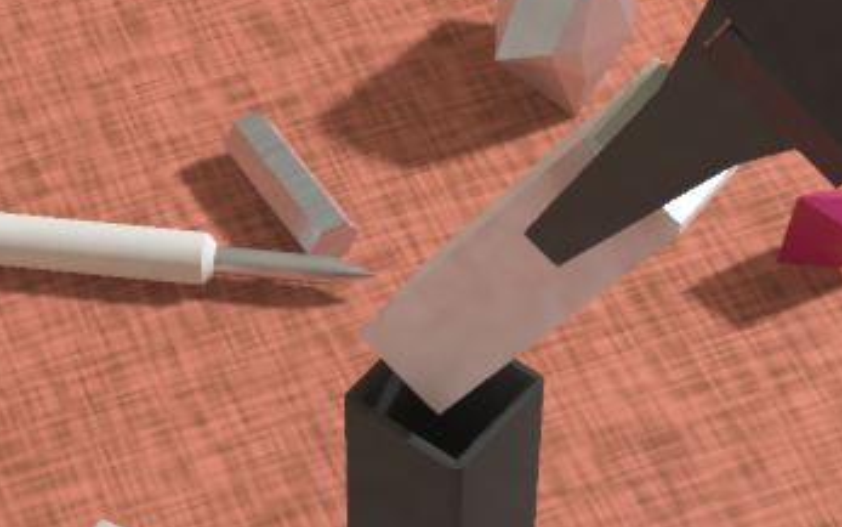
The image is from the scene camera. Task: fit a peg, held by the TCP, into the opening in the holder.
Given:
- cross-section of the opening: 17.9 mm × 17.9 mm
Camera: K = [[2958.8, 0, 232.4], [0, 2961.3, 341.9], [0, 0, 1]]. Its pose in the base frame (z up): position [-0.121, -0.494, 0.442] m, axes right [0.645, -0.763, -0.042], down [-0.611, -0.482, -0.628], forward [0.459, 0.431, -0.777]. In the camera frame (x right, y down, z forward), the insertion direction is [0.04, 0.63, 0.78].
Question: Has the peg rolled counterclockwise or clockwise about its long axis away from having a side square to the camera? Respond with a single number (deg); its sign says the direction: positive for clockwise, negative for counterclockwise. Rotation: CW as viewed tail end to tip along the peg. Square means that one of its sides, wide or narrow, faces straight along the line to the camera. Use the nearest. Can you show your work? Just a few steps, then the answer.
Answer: Across its tip, its midline runs from [393, 303] to [466, 375]
Square to the camera, that would run from [397, 299] to [462, 378]
So it's rolled about 7° counterclockwise
So: -7

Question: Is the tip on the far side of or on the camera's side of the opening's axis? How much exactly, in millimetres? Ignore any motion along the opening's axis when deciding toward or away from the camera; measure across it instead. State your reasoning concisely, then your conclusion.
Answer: Tip at [429, 339], opening at [444, 388]
Gap along the axis ≈ 6.7 mm
Pushed straight in, it lands at [429, 367]
Its miss has a component of 20.8 px away from the camera
Scale that way ≈ 5.28 px/mm
Offset = 20.8 / 5.28 = 3.9 mm
So: Far side, 3.9 mm

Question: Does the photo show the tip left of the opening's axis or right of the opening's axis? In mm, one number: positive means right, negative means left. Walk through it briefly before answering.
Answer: Tip at [429, 339], opening at [444, 388]
Gap along the axis ≈ 6.7 mm
Pushed straight in, it lands at [429, 367]
Its miss has a component of 15.5 px left
Scale that way ≈ 6.73 px/mm
Offset = 15.5 / 6.73 = 2.3 mm
So: -2.3

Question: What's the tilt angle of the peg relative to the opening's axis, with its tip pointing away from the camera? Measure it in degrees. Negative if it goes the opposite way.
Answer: 19

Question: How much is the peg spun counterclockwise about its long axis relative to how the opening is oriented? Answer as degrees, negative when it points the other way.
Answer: 2

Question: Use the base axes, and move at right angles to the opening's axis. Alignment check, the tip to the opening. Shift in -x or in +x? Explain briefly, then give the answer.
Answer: Move right ≈ 2.3 mm, along [0.60, -0.80, 0.00]
Move away from the camera ≈ -3.9 mm, along [0.80, 0.60, 0.00]
x: 2.3 × 0.6 + -3.9 × 0.8 = -1.7 mm
So: -x

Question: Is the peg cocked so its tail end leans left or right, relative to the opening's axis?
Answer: Right

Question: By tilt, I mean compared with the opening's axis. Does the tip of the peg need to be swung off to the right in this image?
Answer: Yes.

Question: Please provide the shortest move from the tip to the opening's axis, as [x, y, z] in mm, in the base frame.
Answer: [-1.8, -4.2, 0.0]

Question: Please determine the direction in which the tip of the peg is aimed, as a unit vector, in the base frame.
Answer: [0.02, 0.48, -0.88]

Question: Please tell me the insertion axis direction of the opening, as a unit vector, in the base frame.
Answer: [0.00, 0.00, -1.00]

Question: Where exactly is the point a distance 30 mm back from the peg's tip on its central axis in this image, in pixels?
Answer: [511, 273]

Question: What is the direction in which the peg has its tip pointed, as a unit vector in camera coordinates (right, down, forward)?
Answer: [-0.32, 0.30, 0.90]

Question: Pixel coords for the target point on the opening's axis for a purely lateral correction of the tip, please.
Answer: [445, 360]

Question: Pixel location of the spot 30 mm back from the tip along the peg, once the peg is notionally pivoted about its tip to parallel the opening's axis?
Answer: [431, 204]
